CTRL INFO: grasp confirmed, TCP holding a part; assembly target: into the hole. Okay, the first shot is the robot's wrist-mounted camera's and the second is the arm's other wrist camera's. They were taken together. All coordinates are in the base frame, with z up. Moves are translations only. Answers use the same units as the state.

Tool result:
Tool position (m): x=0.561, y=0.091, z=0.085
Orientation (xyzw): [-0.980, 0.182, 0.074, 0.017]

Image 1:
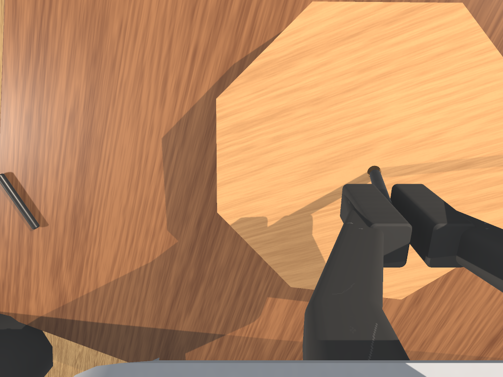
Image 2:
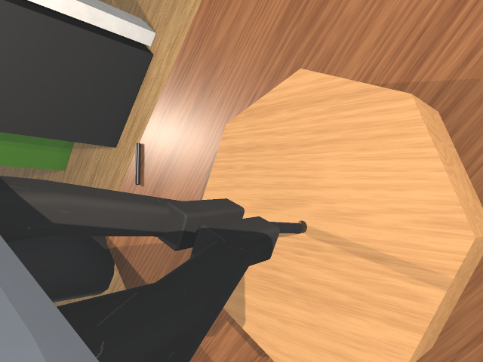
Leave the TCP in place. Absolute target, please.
x=0.561, y=0.091, z=0.085
